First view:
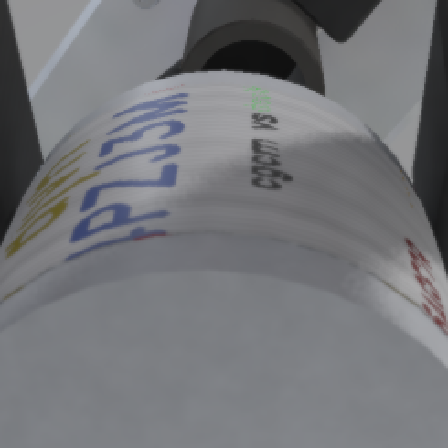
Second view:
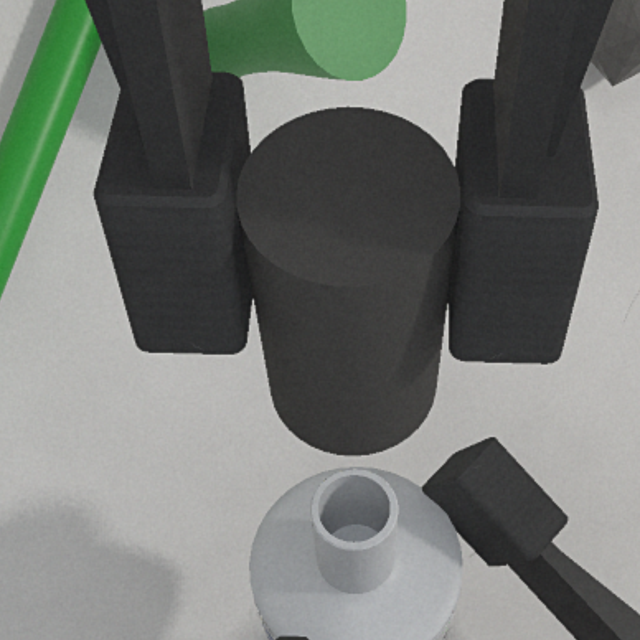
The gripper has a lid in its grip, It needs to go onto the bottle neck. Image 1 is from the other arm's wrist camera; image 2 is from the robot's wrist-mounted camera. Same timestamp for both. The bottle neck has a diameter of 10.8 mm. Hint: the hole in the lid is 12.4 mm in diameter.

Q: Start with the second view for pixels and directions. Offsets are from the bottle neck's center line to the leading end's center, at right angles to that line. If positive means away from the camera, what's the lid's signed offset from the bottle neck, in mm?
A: +2.1 mm
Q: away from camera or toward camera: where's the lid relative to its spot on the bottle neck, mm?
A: away from camera, 2.1 mm
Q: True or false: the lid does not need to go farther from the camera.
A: True
